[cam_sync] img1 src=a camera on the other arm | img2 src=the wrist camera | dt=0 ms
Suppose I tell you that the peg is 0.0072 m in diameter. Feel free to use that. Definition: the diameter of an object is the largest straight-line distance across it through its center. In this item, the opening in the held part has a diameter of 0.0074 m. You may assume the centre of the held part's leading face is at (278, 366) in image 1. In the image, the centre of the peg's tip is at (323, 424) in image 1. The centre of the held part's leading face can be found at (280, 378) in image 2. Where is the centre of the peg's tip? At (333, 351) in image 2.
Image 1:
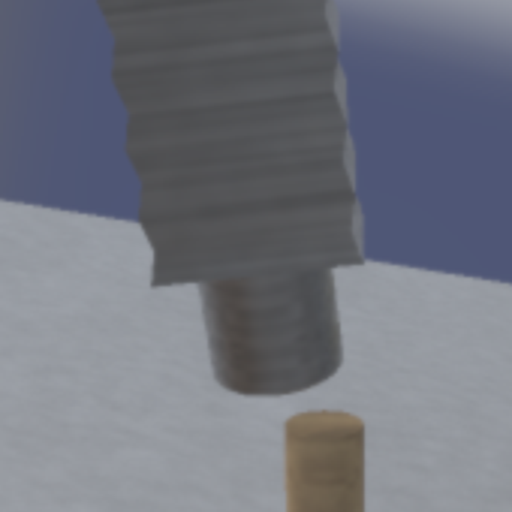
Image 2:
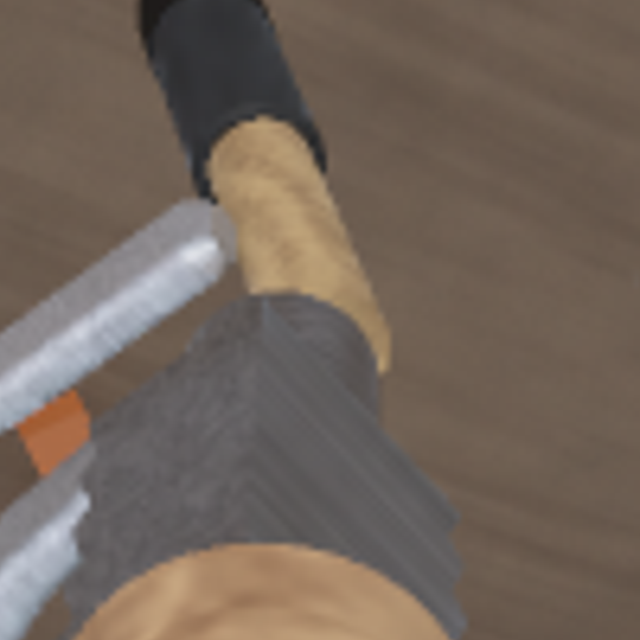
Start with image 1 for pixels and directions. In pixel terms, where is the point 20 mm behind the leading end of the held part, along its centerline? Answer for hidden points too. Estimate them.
(245, 150)
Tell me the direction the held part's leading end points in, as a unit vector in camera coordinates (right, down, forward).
[0.12, 0.89, 0.44]
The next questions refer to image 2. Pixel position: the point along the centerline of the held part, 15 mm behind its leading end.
(274, 502)
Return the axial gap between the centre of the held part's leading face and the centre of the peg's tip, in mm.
6.2
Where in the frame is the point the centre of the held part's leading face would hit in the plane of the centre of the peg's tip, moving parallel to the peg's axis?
(264, 333)
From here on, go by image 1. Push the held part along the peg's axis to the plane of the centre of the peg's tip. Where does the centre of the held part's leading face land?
(280, 433)
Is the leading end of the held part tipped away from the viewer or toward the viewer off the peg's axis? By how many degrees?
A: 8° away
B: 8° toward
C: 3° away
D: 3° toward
A
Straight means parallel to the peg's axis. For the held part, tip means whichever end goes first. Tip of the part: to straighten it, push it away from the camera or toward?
Toward
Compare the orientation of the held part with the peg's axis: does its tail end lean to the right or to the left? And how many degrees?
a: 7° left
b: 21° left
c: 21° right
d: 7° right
a
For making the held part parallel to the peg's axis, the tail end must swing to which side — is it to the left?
No
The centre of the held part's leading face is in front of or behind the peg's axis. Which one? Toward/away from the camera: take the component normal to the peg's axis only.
In front
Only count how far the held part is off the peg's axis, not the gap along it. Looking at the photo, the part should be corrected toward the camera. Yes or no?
No
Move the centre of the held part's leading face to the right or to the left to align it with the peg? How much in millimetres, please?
3.9 mm right
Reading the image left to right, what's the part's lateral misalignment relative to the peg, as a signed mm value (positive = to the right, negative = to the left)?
-3.9 mm
